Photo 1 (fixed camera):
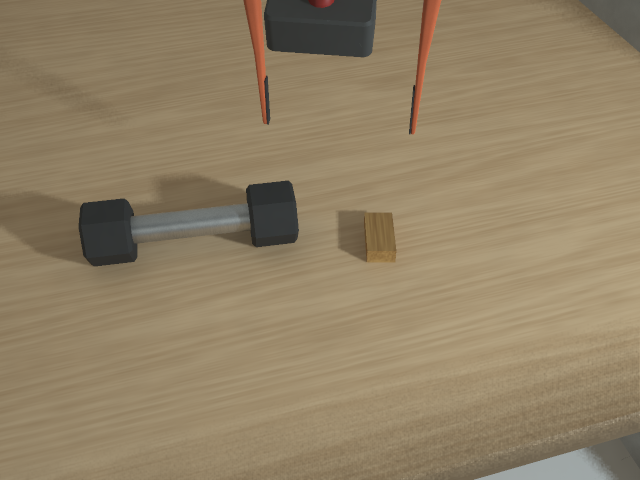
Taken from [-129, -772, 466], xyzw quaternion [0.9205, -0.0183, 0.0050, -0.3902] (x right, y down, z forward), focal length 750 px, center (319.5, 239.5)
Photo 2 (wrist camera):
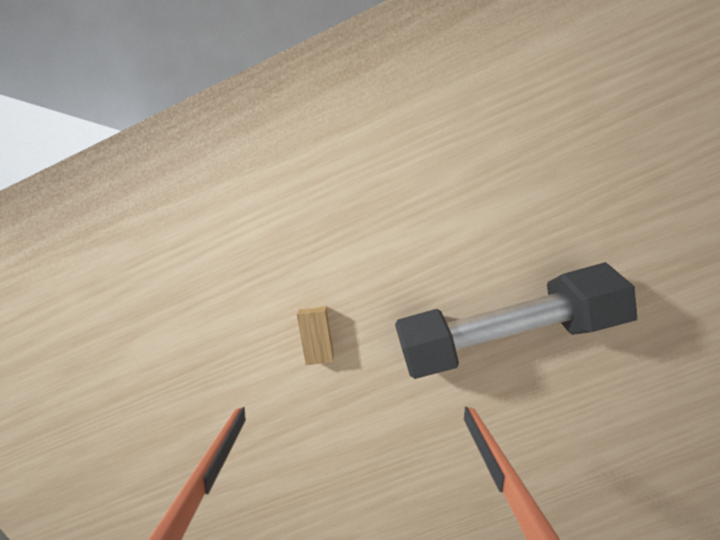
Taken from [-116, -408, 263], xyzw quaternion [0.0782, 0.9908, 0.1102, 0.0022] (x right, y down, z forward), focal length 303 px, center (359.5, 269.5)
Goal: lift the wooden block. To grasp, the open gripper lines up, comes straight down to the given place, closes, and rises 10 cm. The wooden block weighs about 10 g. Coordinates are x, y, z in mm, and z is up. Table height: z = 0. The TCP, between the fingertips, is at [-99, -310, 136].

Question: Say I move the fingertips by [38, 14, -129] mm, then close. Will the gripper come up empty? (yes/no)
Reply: no

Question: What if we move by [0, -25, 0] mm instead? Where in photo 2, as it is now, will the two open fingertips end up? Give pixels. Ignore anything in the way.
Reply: [232, 366] and [459, 366]

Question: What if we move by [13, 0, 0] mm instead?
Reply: [219, 417] and [437, 416]

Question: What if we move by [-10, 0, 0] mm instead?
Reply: [266, 410] and [484, 409]

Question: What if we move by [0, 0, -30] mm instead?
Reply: [264, 378] and [446, 378]

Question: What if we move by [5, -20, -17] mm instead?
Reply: [239, 360] and [440, 360]

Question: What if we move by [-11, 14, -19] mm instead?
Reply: [283, 408] and [473, 408]

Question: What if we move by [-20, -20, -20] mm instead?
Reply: [287, 348] and [485, 348]

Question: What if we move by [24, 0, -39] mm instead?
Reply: [229, 375] and [402, 374]
